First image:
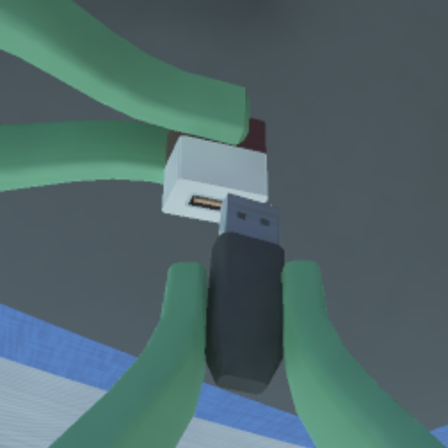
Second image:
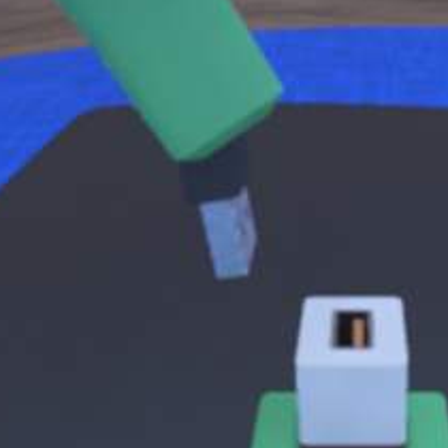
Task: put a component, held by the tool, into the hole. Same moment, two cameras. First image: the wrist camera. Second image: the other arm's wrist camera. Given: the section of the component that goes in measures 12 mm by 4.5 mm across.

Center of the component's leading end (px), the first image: [250, 205]
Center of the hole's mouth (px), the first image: [214, 204]
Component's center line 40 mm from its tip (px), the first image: [242, 368]
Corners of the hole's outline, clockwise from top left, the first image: [193, 194], [241, 203], [234, 213], [187, 204]
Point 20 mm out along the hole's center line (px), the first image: [213, 276]
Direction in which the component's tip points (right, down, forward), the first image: [0.04, -0.81, 0.59]
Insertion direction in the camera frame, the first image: [-0.01, -0.89, 0.45]
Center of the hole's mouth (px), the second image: [352, 328]
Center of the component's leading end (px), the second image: [237, 258]
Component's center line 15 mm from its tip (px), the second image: [216, 164]
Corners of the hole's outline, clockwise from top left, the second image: [337, 311], [368, 311], [368, 347], [335, 347]
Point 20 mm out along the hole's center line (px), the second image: [351, 199]
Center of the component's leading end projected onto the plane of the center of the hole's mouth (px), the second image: [242, 321]
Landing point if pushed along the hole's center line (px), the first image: [249, 167]

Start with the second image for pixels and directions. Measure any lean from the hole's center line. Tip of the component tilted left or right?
Right

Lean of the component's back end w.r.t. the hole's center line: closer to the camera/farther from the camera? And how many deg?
Closer, 5°

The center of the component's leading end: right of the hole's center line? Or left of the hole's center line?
Left

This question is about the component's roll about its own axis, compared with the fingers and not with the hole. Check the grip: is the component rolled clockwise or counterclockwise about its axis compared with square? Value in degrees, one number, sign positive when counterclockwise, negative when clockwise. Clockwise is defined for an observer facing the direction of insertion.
-22

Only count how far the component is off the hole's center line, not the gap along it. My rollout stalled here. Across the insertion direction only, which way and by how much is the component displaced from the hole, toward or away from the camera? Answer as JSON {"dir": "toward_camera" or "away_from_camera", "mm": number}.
{"dir": "away_from_camera", "mm": 4.2}

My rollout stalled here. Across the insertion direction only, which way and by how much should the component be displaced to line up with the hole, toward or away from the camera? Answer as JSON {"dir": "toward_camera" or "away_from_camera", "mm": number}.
{"dir": "toward_camera", "mm": 4.2}
